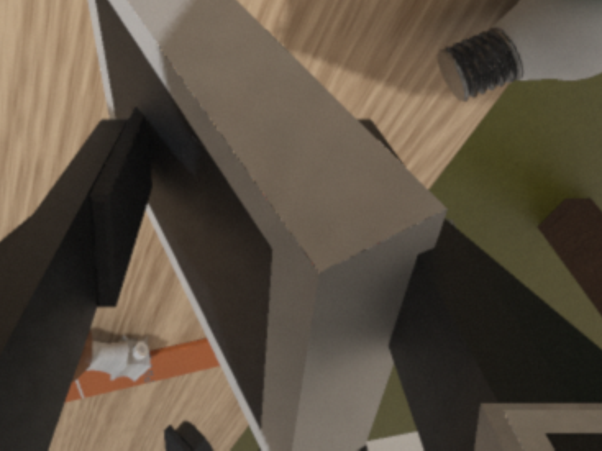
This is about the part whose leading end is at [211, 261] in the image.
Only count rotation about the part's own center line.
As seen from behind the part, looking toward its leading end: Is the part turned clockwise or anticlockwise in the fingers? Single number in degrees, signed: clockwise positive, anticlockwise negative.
-28
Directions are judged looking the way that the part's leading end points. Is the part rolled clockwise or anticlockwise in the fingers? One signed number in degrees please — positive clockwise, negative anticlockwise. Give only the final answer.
-28
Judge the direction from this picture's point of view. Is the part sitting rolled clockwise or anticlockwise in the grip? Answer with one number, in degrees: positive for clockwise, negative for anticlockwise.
-28
